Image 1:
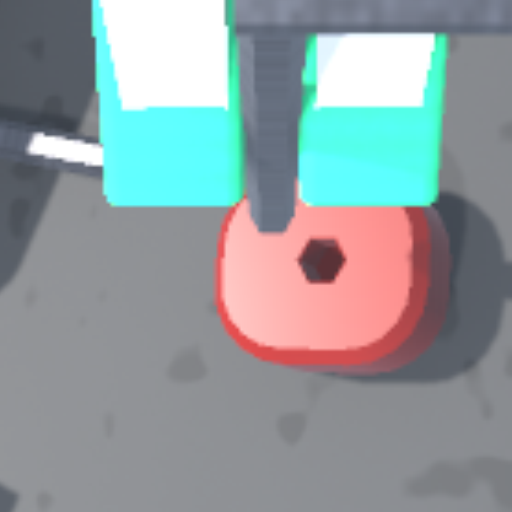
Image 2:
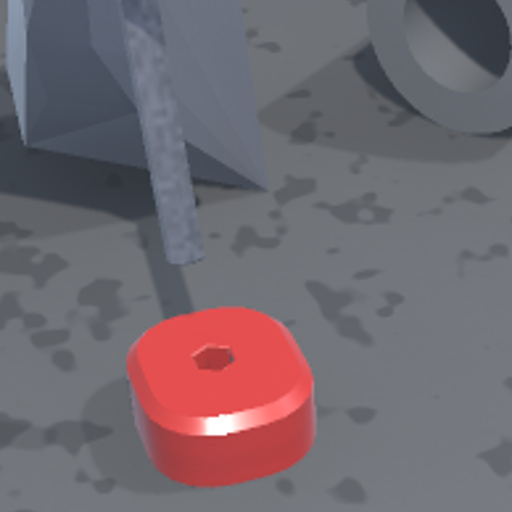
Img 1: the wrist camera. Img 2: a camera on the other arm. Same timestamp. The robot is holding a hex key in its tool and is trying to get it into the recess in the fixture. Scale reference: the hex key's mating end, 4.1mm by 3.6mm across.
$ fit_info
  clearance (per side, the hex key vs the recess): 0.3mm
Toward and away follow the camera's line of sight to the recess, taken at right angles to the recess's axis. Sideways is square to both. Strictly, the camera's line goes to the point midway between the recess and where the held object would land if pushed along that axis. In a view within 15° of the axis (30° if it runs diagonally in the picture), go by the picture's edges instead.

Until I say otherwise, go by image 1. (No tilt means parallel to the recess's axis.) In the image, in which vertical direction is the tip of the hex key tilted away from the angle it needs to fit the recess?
Down
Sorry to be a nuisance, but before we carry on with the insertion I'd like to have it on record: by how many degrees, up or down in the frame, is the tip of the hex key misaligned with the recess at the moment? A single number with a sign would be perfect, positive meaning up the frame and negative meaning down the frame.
-9°
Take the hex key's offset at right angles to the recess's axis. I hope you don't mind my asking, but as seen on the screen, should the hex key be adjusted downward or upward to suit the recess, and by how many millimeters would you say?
Downward, 1.6 mm
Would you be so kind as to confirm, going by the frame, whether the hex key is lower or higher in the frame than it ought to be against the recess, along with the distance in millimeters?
Higher, 1.6 mm
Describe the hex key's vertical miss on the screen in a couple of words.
Too far up
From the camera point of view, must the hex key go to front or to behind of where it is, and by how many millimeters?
To front, 1.0 mm
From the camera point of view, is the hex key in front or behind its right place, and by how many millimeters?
Behind, 1.0 mm
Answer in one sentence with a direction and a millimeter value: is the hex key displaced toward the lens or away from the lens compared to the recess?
It is displaced 1.0 mm away from the lens.
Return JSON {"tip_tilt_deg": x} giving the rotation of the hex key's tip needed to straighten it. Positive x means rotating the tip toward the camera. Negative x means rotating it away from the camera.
{"tip_tilt_deg": 19}
